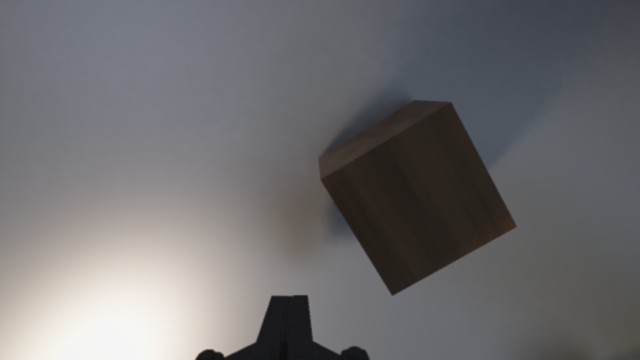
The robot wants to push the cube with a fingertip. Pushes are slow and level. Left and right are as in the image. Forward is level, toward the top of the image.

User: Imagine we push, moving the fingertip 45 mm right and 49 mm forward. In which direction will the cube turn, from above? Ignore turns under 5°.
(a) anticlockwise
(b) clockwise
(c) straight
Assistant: c

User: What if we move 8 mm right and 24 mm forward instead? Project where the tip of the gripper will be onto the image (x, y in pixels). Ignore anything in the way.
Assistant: (308, 257)

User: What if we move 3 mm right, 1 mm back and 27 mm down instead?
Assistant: (300, 286)

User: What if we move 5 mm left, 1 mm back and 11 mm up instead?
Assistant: (274, 332)

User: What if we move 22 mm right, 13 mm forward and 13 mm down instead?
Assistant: (344, 271)

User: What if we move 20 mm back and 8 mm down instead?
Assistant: (291, 348)
